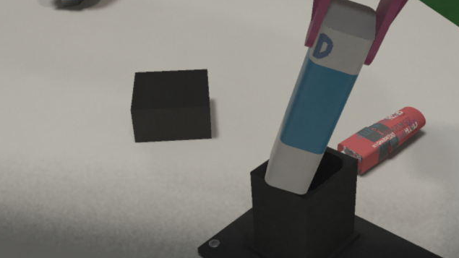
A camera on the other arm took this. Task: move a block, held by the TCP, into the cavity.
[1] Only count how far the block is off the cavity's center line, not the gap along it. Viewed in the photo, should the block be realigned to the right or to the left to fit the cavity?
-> Right

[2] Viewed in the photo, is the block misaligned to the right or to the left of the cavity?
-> Left

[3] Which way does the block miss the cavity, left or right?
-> left

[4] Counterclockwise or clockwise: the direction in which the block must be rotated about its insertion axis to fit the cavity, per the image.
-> clockwise

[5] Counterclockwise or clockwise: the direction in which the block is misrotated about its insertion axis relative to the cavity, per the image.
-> counterclockwise

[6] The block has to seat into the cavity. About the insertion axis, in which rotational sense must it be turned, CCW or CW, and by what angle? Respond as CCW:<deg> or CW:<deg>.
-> CW:33

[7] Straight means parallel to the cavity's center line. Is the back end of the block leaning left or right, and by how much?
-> Right, 17°

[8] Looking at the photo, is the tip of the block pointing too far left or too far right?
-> It's pointing too far left.

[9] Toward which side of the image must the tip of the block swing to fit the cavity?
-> Right

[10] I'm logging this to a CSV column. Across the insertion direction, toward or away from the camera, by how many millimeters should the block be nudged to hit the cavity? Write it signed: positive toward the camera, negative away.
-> -15

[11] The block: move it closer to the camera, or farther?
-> Farther

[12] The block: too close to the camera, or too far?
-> Too close

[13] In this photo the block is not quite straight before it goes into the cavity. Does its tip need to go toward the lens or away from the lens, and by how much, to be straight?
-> Toward the lens, 7°
